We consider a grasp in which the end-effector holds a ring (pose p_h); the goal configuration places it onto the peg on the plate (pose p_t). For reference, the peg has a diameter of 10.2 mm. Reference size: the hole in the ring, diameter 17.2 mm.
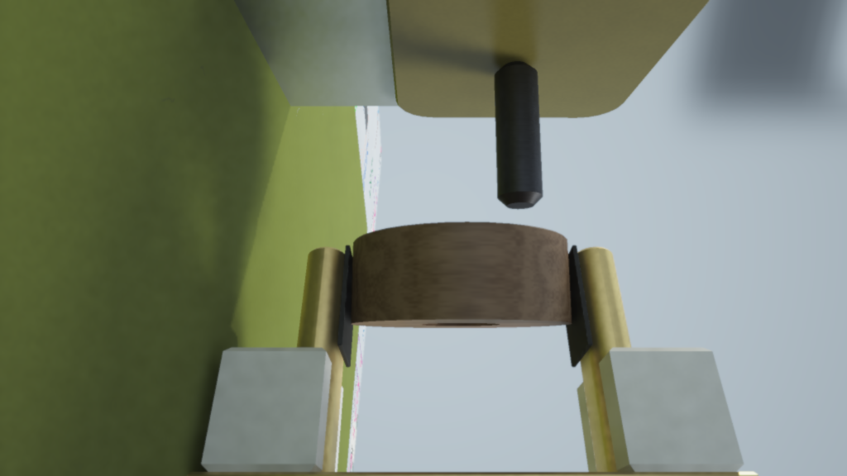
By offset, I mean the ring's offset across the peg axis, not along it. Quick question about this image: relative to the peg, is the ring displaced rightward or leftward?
It's displaced leftward.

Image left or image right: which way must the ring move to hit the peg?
Image right

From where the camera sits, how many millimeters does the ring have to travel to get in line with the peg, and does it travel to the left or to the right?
13.9 mm, to the right
